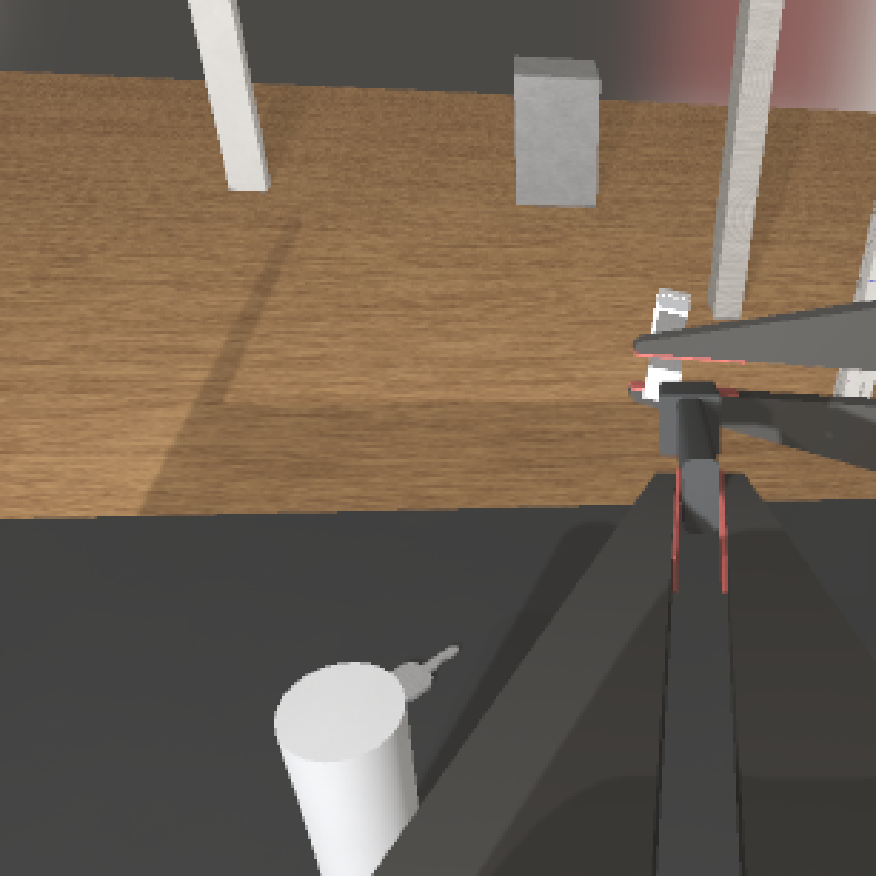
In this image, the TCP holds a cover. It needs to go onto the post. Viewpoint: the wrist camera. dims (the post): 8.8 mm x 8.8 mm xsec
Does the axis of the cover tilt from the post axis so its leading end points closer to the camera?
No
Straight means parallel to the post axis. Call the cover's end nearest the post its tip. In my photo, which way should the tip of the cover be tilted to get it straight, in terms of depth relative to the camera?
Toward the camera
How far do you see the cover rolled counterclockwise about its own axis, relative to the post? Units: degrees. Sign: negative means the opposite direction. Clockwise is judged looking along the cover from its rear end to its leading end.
+12
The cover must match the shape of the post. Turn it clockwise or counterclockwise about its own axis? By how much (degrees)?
12° clockwise
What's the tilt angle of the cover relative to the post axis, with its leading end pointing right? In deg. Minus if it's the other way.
-1
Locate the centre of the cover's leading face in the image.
(687, 408)
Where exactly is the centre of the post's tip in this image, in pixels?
(662, 385)
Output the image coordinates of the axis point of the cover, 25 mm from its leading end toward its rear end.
(690, 428)
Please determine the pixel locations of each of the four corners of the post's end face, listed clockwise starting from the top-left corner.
(648, 366), (681, 373), (674, 404), (642, 397)
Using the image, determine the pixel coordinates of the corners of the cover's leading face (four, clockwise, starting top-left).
(659, 381), (715, 380), (715, 435), (660, 436)
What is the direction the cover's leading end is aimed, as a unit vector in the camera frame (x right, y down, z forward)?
[-0.01, -0.26, 0.97]
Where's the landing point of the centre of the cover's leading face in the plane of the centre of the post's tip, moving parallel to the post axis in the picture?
(688, 382)
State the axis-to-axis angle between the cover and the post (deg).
10
